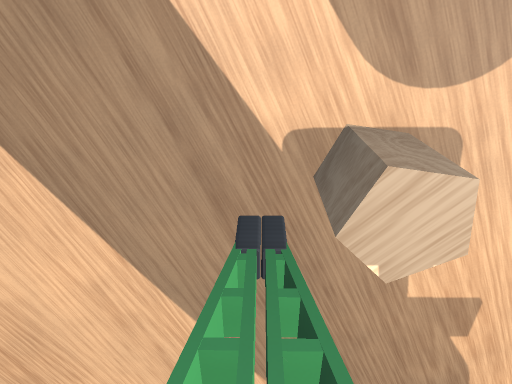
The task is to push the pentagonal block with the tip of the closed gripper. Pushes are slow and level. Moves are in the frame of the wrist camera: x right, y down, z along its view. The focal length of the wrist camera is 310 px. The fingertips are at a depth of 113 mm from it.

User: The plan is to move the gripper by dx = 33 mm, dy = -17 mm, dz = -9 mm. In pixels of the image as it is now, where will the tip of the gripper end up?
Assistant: (360, 181)

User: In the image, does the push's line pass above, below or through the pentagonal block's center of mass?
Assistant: Above it

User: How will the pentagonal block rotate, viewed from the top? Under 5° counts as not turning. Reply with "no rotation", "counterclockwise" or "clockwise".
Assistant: clockwise

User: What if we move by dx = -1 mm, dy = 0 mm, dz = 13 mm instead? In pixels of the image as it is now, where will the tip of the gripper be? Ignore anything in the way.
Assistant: (257, 225)

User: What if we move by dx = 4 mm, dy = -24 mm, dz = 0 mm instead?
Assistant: (272, 162)
